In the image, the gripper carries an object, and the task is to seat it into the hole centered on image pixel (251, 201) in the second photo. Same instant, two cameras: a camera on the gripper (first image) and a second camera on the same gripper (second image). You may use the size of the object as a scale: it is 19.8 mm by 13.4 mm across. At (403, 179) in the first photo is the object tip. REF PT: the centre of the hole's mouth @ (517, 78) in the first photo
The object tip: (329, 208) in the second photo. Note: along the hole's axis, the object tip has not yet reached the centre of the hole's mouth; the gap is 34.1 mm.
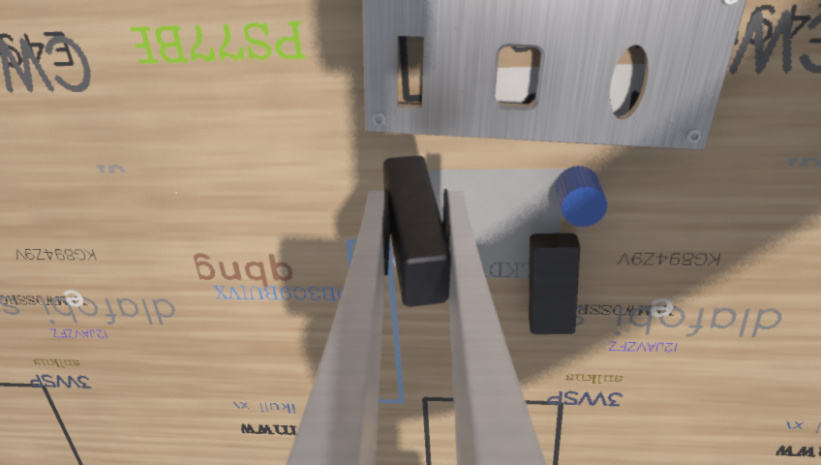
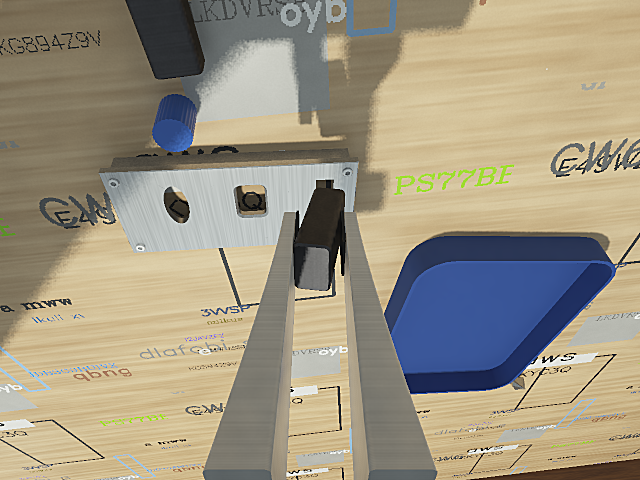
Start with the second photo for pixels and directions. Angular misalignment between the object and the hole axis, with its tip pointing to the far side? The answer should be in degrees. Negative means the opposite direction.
16
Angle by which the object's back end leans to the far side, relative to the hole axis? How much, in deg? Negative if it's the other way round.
-16
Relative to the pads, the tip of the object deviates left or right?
right
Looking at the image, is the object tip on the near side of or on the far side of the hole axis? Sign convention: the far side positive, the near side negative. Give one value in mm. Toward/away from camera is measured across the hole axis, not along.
-24.9
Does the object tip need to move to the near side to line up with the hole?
no
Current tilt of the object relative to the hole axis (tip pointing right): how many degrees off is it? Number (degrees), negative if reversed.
14
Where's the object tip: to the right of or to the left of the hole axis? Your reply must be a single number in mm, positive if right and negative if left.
36.1
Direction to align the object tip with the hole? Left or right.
left
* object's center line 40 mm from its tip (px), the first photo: (424, 271)
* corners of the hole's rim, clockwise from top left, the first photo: (499, 46), (542, 48), (535, 108), (494, 106)
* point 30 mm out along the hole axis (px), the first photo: (523, 104)
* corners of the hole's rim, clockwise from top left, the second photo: (235, 187), (264, 186), (266, 215), (239, 216)
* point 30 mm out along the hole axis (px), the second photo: (251, 245)
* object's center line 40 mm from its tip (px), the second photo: (313, 261)
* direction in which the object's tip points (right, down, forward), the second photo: [0.15, -0.53, 0.83]
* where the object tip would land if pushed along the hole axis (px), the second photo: (321, 159)
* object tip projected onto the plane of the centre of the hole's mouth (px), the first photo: (414, 141)
